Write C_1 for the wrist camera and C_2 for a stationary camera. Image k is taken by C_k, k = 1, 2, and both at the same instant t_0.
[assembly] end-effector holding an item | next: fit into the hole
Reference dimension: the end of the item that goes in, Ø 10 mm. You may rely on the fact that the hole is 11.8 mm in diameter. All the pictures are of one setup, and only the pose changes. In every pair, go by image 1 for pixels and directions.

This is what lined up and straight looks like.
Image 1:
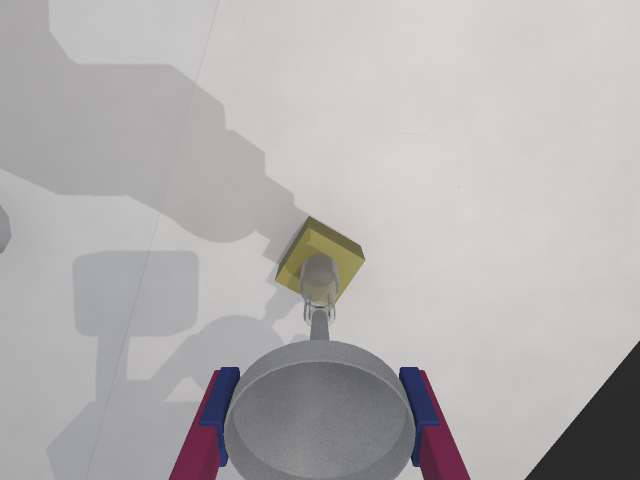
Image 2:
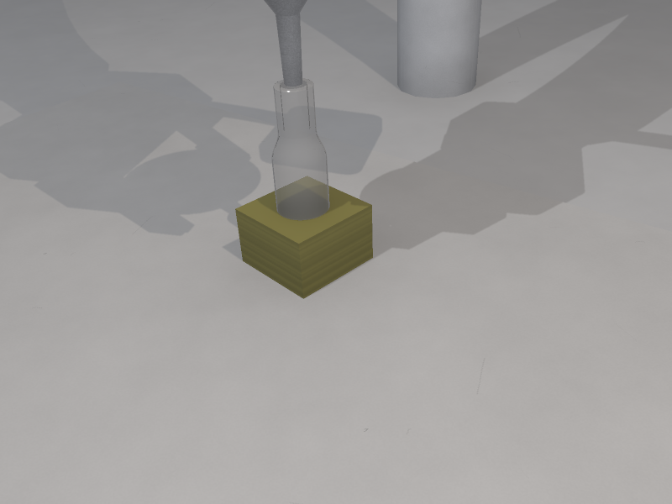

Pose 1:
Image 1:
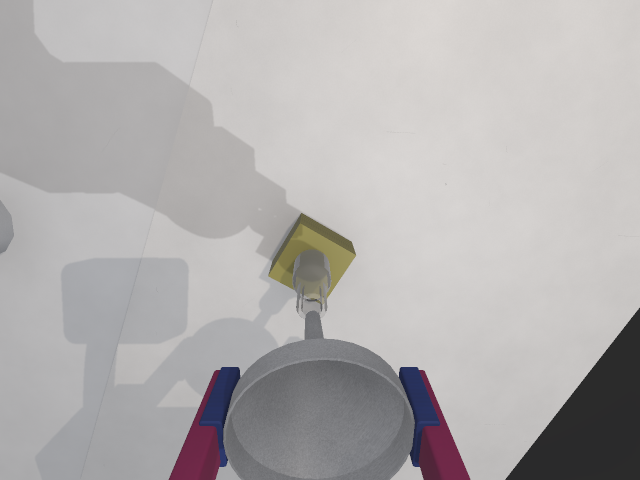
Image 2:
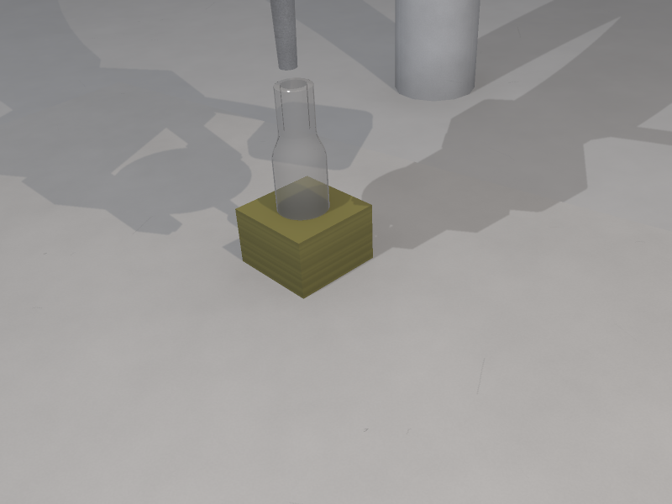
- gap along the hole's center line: 7.6 mm

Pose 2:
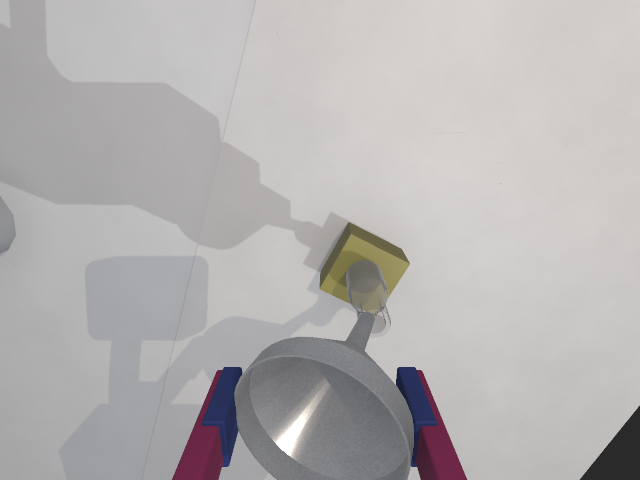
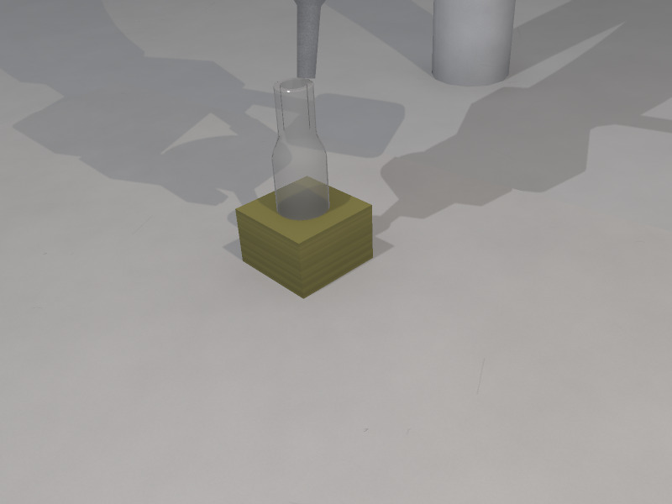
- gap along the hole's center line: 1.5 mm

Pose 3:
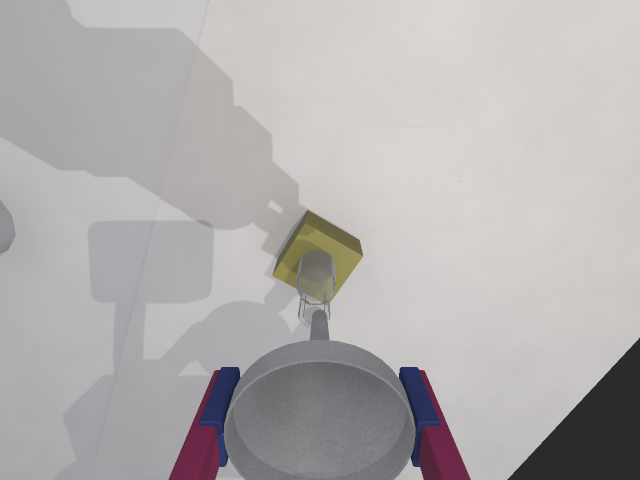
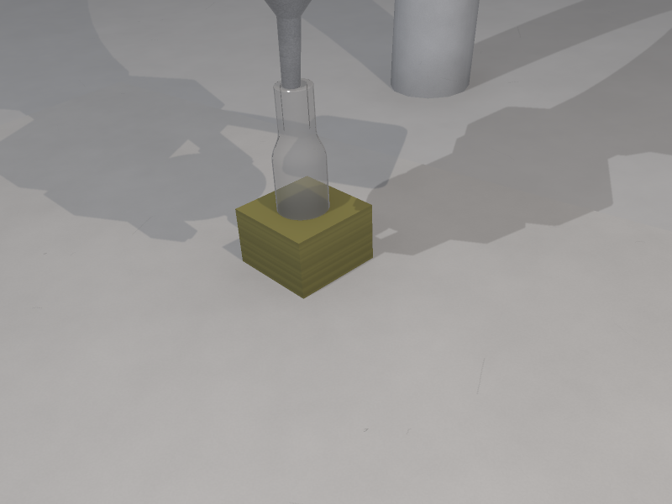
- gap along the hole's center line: 0.4 mm

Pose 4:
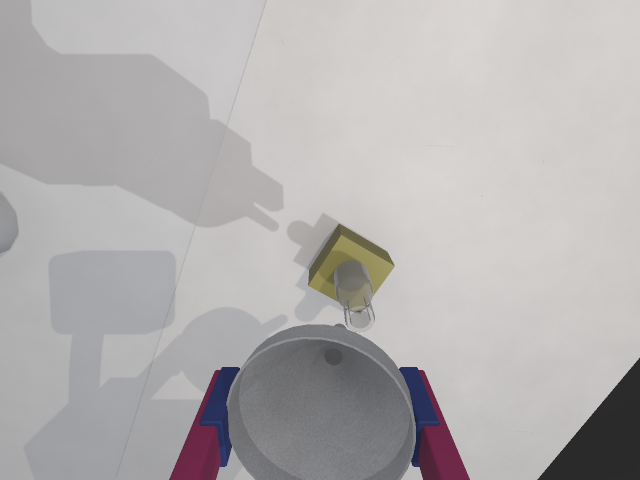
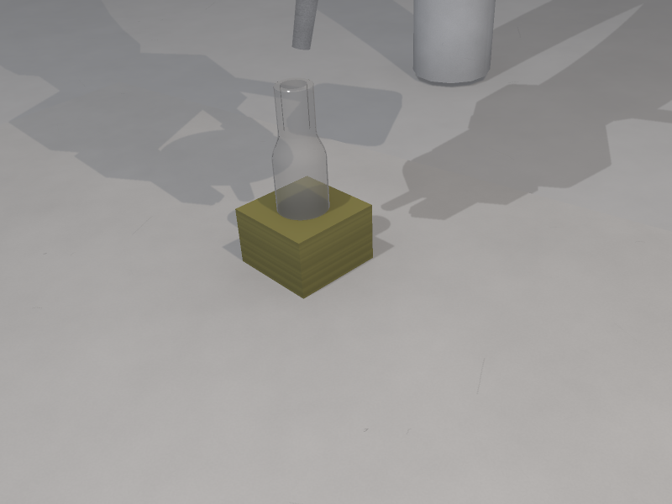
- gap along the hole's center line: 12.0 mm
